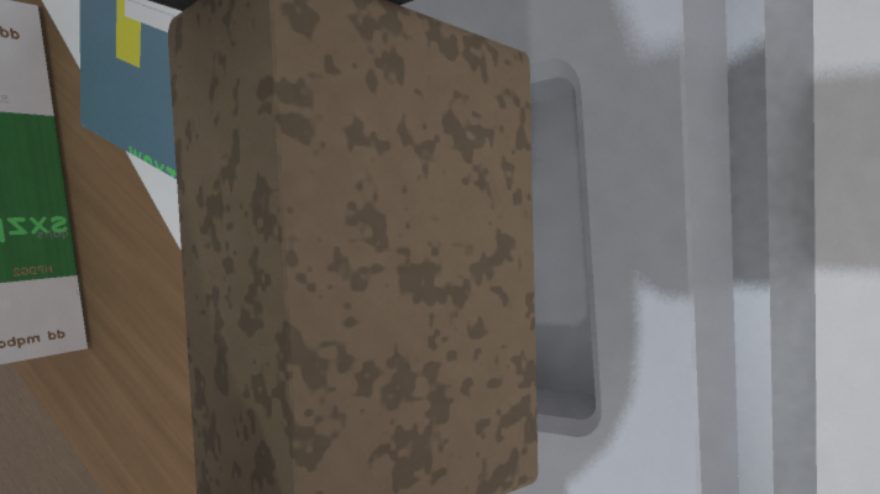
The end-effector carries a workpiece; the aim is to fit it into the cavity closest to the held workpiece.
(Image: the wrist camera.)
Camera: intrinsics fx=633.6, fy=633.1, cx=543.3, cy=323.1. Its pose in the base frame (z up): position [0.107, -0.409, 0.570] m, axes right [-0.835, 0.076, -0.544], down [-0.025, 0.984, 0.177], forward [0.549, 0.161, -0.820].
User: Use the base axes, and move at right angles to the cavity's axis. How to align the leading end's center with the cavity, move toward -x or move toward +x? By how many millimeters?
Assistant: +x, 7.2 mm

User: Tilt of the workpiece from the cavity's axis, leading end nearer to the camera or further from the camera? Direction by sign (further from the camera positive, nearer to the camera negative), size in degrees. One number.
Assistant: -7

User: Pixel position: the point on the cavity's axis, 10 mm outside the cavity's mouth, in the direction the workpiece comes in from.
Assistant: [472, 265]

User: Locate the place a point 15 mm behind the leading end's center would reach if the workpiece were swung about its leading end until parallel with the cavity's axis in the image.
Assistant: [374, 292]

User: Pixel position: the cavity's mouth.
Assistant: [516, 258]

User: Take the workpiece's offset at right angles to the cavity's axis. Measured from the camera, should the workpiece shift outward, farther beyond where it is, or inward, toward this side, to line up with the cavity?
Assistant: Outward

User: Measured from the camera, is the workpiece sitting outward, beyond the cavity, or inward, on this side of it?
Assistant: Inward

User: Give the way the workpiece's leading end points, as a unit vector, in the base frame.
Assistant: [-0.13, 0.10, -0.99]

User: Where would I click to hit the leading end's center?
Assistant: [473, 274]

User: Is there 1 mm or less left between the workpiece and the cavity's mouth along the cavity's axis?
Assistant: No

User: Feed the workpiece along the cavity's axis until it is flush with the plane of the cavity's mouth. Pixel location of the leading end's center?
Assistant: [557, 259]

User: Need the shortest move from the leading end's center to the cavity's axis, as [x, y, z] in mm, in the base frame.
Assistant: [7.2, -0.3, 0.0]

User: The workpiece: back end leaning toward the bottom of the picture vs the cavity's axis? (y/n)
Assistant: No

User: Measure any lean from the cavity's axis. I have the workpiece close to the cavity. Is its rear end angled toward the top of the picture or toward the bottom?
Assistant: Top

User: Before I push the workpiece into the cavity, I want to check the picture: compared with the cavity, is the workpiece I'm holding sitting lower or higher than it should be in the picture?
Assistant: lower

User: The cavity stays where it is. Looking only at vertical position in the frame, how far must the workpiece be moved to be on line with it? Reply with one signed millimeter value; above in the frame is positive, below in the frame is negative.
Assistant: +1.1 mm

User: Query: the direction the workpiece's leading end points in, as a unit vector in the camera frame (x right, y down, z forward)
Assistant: [0.65, -0.07, 0.76]

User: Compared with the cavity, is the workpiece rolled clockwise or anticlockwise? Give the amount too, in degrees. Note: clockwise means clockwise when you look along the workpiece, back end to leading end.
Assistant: 0°

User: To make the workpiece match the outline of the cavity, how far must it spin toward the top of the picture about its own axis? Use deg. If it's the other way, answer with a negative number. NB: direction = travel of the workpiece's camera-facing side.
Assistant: 0
